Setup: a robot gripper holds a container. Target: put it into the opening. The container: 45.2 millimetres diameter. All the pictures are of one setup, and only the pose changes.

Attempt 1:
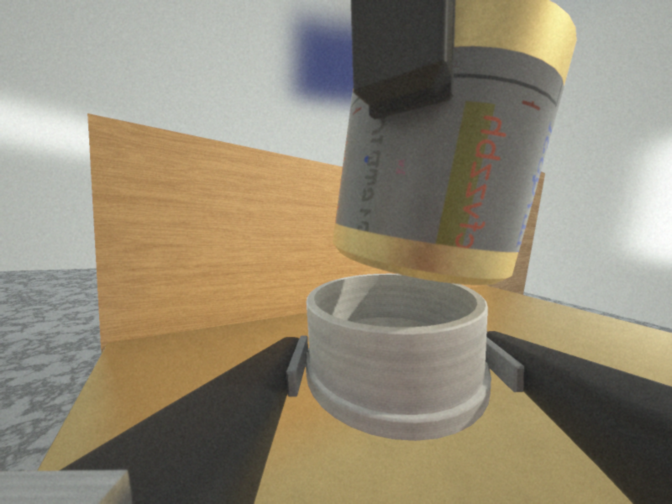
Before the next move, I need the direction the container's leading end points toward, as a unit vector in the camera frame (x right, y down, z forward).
[-0.13, 0.97, 0.18]

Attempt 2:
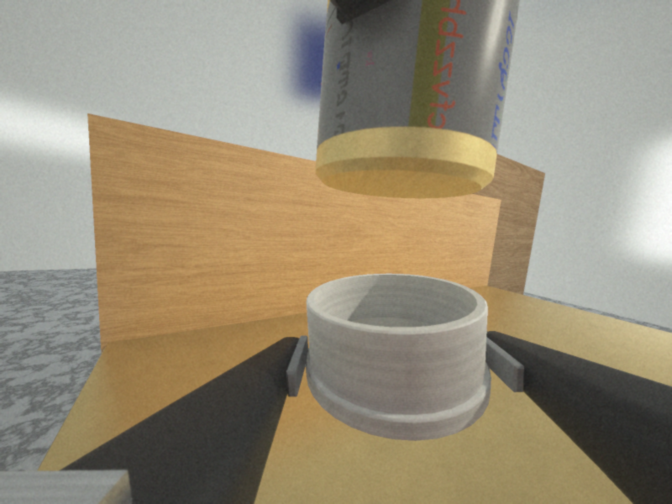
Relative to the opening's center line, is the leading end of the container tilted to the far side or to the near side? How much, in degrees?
near side, 4.1°
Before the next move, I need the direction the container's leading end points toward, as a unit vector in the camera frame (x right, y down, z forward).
[-0.08, 0.99, 0.10]

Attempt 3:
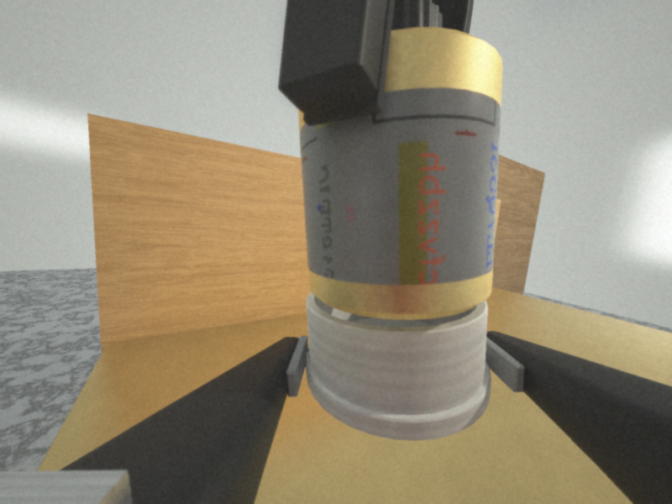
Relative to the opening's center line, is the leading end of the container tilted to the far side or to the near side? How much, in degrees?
0.0°
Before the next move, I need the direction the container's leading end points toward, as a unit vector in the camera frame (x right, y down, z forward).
[0.05, 0.99, 0.15]
